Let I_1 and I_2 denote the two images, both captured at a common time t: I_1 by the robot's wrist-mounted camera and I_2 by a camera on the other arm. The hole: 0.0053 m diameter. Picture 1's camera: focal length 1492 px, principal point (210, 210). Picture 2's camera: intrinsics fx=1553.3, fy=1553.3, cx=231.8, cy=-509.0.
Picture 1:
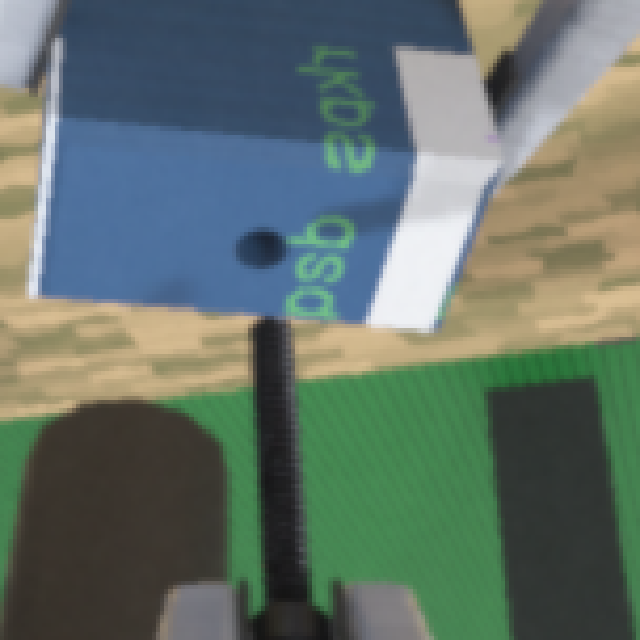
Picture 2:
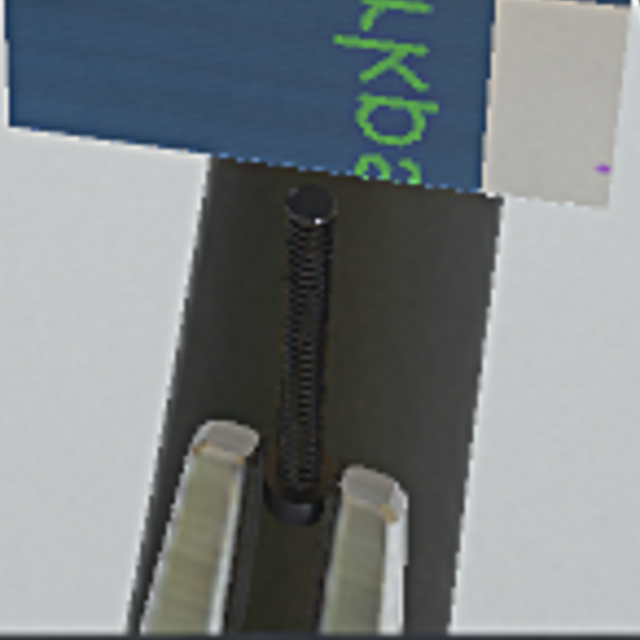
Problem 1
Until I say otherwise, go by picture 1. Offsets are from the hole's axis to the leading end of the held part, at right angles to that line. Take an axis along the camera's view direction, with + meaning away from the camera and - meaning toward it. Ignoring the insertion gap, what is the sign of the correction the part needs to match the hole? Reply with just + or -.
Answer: +
